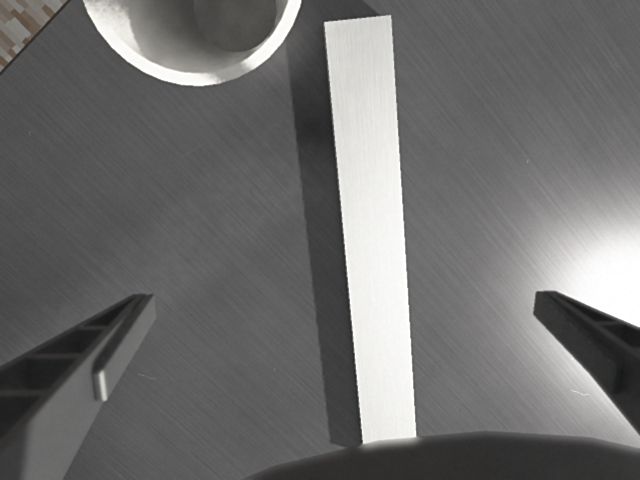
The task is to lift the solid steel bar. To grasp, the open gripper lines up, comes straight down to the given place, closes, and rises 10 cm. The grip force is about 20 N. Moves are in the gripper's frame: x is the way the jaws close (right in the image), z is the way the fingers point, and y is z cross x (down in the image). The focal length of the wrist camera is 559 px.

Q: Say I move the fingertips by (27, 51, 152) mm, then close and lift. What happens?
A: It's held firmly, and lifts cleanly.
